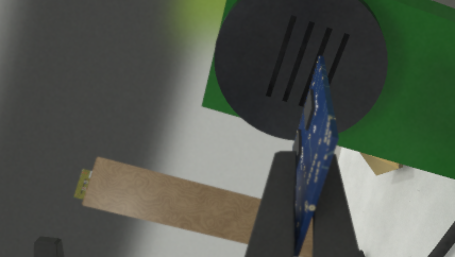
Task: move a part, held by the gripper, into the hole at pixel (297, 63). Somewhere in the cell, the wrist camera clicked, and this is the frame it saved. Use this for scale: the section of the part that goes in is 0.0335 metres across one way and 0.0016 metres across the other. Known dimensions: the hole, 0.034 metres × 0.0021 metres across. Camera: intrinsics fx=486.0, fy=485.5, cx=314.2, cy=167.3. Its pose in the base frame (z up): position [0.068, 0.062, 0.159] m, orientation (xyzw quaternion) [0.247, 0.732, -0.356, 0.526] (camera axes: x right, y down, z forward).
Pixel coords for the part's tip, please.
(307, 103)

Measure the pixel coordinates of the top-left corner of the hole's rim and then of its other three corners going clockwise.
(309, 21), (314, 22), (287, 102), (281, 100)

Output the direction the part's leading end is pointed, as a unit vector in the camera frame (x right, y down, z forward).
[-0.04, -0.50, 0.87]

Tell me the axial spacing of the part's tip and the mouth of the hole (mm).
28.9 mm

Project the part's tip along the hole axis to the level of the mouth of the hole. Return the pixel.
(308, 66)

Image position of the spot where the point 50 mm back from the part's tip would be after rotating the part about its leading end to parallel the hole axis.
(305, 201)

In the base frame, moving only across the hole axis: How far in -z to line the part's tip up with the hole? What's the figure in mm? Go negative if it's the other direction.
-4.1

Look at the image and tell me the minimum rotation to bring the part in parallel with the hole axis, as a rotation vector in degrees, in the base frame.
[0, 0, -7]

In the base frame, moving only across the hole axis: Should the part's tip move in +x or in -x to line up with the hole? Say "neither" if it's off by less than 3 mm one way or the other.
neither

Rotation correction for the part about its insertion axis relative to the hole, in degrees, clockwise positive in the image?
+3.1

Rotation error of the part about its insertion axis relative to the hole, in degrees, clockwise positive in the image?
-3.1

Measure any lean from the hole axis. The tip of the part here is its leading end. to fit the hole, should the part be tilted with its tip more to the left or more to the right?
right

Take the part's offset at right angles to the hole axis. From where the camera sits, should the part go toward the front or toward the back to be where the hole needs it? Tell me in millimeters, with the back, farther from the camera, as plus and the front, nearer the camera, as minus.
-1.0 mm

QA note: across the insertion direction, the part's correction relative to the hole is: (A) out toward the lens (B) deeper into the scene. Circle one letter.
A

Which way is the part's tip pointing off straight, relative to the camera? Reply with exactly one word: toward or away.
away

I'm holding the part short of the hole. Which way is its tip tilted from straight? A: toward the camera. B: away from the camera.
B

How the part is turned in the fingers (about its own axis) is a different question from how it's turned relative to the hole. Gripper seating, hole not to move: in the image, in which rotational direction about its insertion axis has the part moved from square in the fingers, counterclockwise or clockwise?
Clockwise

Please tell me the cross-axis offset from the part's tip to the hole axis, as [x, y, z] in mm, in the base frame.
[0.2, 0.0, 4.1]

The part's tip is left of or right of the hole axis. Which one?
Right

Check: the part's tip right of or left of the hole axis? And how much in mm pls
Right, 4.0 mm

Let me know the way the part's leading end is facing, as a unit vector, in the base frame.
[0.16, -0.99, 0.00]
